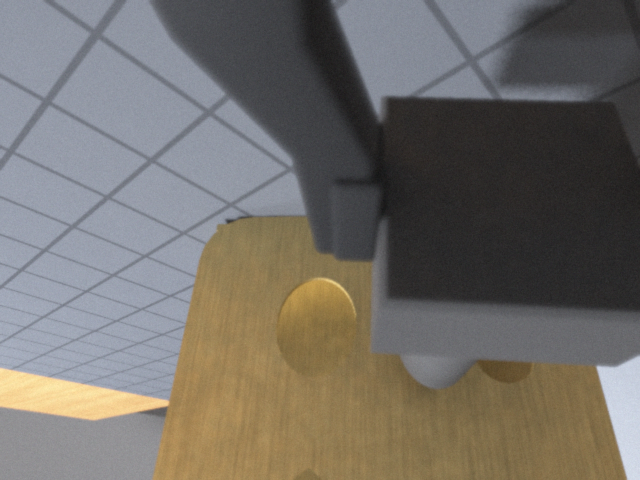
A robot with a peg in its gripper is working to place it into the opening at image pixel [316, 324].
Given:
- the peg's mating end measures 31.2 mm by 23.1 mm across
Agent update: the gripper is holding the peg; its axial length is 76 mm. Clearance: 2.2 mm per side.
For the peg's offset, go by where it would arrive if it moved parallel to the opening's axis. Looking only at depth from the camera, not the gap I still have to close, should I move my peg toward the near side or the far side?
Toward the far side.

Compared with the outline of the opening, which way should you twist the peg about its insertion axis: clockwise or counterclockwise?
Twist it counterclockwise.

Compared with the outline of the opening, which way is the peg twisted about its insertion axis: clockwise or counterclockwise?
It's twisted clockwise.

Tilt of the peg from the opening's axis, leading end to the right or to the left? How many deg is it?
Left, 2°

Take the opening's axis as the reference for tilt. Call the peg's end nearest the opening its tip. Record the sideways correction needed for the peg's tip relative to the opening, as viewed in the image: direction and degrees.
Right, 2°
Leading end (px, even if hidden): [433, 338]
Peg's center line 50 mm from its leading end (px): [474, 262]
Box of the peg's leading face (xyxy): [399, 295, 467, 385]
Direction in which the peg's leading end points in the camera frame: [0.02, 0.52, 0.86]
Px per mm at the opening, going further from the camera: 2.8
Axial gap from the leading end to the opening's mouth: 8.7 mm
